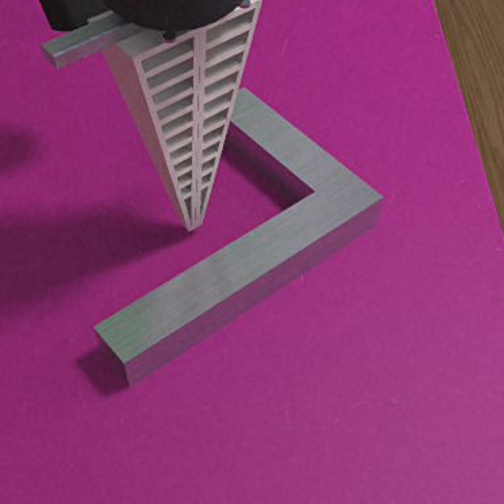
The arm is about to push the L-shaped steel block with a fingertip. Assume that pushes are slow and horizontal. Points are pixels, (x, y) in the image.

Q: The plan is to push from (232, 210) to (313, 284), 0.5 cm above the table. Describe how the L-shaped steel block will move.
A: It slides along with almost no turn.
